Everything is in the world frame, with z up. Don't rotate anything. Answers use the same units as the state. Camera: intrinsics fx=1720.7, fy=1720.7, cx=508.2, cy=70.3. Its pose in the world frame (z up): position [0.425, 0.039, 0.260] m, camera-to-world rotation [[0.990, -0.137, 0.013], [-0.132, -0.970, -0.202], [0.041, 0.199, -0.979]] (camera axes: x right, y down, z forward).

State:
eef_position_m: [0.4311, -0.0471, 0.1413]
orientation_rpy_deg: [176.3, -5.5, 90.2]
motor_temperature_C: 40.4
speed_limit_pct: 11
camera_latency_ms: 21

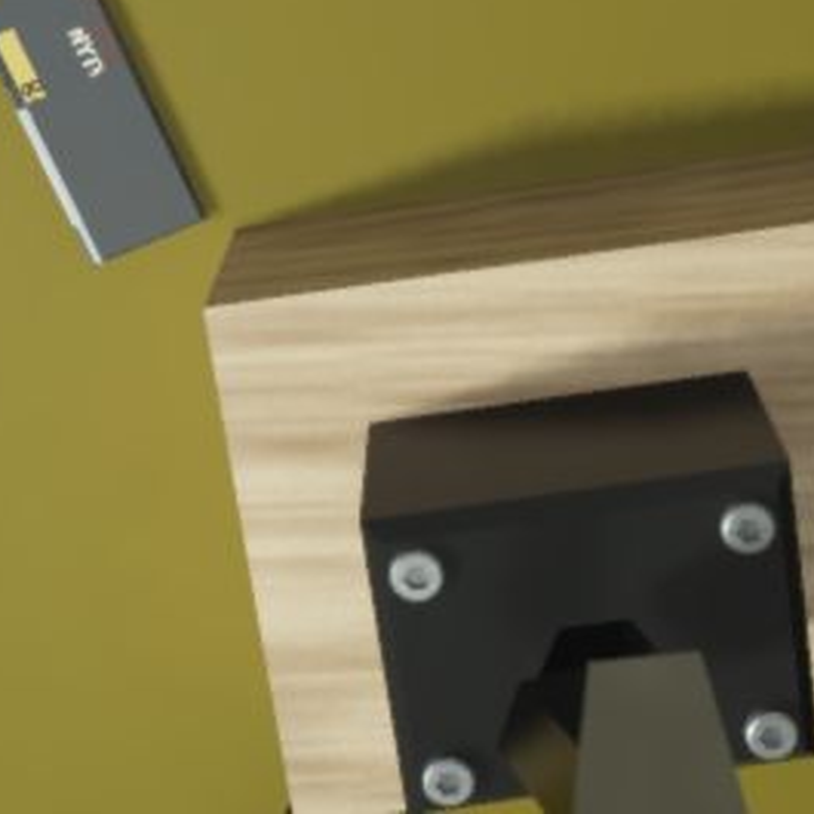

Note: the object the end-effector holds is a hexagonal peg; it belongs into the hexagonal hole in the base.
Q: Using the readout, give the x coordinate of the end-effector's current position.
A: 0.4311 m

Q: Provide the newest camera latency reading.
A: 21 ms

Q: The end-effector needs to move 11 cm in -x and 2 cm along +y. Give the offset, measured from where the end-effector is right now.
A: [-0.1100, 0.0200, 0.0000]
